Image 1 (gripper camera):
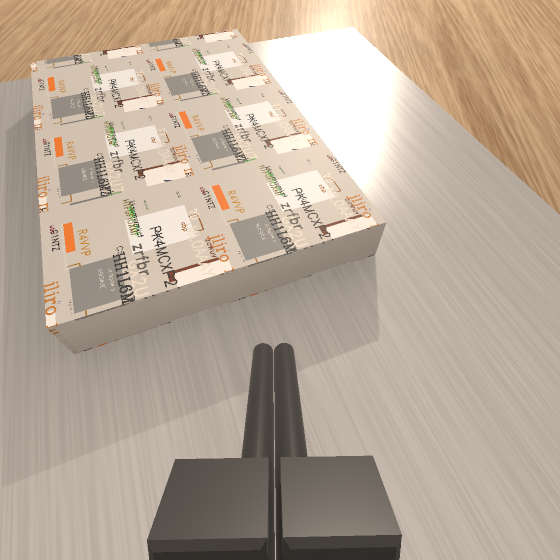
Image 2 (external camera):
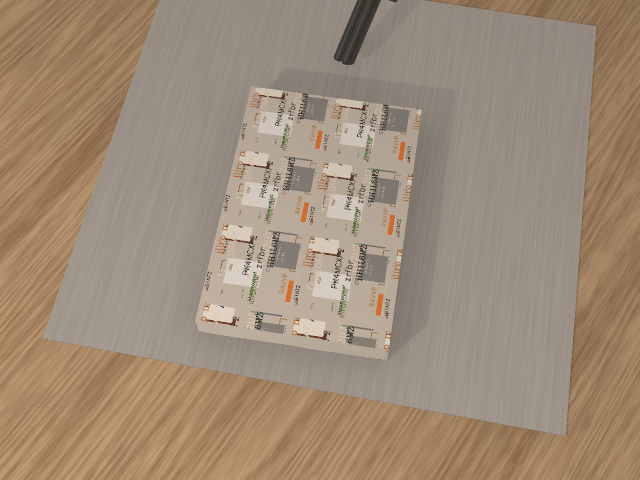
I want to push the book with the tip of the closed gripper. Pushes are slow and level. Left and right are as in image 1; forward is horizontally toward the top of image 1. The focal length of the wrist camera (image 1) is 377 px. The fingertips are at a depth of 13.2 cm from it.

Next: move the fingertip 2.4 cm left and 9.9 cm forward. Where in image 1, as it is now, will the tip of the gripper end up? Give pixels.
[227, 180]

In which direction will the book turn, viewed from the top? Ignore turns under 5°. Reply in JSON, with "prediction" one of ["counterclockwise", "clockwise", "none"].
{"prediction": "counterclockwise"}
